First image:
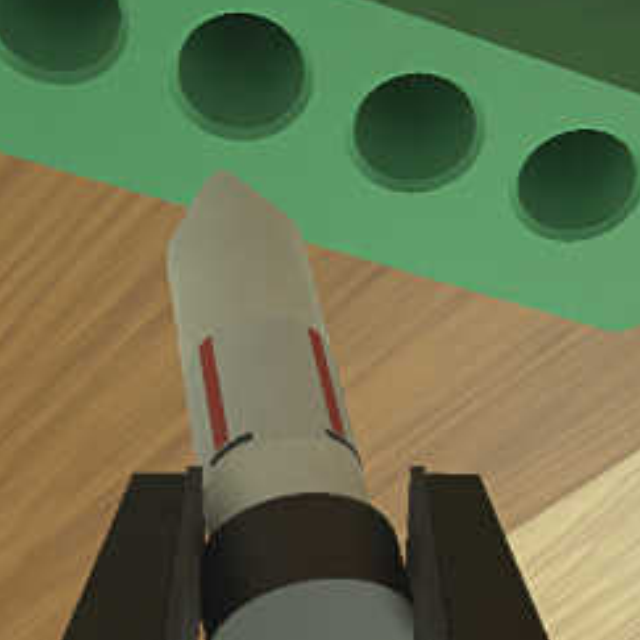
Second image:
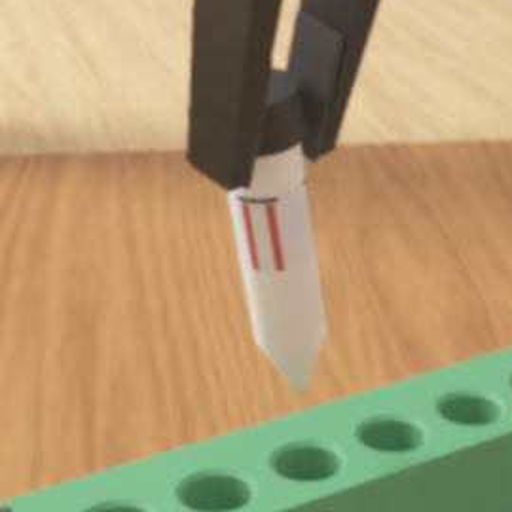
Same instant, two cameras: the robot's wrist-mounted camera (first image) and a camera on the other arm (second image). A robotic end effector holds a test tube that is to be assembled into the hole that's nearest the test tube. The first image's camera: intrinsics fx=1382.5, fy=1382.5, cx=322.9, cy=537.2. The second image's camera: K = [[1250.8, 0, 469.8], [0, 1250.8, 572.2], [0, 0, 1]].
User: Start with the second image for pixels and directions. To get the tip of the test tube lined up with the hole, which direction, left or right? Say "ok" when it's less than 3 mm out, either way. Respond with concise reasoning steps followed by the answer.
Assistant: Leading end at (299, 385), hole at (307, 460)
Gap along the axis ≈ 17.2 mm
Pushed straight in, it lands at (302, 452)
Its miss has a component of 5.5 px left
Scale that way ≈ 4.45 px/mm
Offset = 5.5 / 4.45 = 1.2 mm
So: ok
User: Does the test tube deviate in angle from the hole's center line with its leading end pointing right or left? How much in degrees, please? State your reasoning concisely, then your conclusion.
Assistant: Leading end at (299, 385)
50 mm back along its center line: (264, 171)
If it were straight, that would be at (289, 158)
The difference has a component of 25.5 px left
At about 5.23 px/mm, that's 25.5 / 5.23 = 4.9 mm
Its back end leans asin(4.9 / 50) = 6° that way, so its leading end points right
So: Right, 6°
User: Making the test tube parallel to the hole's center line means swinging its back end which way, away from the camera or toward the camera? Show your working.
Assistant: If it were straight, the test tube would be seen about 61° from end-on
It's seen about 55° from end-on
Its back end leans 61 - 55 = 6° toward the camera, so its leading end points away from the camera
So: Away
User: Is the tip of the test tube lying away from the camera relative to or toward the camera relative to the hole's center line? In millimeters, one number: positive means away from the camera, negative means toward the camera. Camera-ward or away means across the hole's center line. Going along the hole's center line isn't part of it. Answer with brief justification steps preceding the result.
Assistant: The second image: leading end at (299, 385), hole at (307, 460)
The first image: leading end at (221, 184), hole at (240, 77)
Let g be the gap along the axis, d the offset away from the second image's camera, and s the offset to the right in the second image
s ≈ -1.2 mm
In the second image it looks 16.5 mm out along the axis: 0.85 g + 0.53 d = 16.5
In the first image it looks -1.6 mm across the axis (right is positive): -0.7 d - 0.72 s = -1.6
Solving: g = 17.2 mm, d = 3.5 mm
So: 3.5
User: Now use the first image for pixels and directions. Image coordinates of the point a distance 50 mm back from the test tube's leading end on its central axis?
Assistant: (286, 503)
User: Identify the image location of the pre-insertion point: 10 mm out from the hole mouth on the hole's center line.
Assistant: (238, 123)
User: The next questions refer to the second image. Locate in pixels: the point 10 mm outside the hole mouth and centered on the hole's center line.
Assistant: (306, 421)
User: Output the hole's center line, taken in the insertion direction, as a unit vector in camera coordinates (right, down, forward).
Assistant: [-0.05, 0.80, 0.60]
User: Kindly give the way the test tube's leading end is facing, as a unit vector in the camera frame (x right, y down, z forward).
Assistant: [0.04, 0.71, 0.70]
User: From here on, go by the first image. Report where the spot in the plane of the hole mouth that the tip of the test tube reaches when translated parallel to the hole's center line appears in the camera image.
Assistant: (226, 101)
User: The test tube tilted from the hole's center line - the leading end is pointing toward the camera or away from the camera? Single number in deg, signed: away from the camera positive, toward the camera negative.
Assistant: 1
